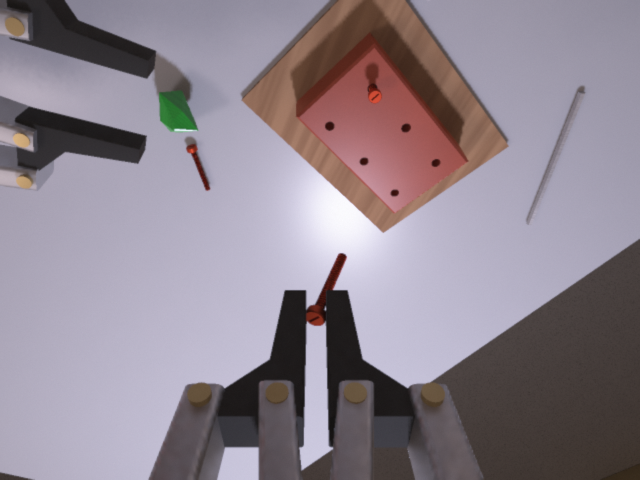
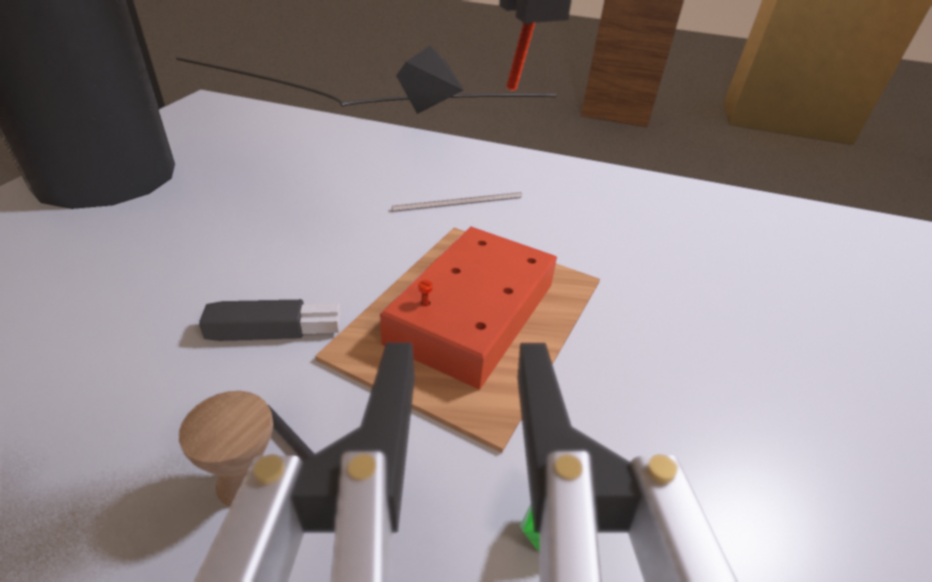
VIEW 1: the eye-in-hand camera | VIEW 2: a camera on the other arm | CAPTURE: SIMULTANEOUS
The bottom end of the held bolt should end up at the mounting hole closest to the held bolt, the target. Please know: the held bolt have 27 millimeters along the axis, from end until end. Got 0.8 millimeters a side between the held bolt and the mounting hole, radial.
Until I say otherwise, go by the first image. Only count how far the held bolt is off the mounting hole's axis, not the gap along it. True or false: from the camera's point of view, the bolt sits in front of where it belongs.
False
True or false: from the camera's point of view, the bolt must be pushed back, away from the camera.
False
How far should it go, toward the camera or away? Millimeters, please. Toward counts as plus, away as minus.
+1.3 mm
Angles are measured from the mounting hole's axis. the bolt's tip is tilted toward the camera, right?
no
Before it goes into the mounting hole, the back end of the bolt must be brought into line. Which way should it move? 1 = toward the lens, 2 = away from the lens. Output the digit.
2
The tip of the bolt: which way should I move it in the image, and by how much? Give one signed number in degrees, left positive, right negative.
20°
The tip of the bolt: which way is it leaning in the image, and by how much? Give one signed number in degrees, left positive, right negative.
-20°
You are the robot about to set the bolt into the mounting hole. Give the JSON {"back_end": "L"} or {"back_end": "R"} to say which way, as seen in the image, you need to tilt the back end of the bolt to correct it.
{"back_end": "R"}
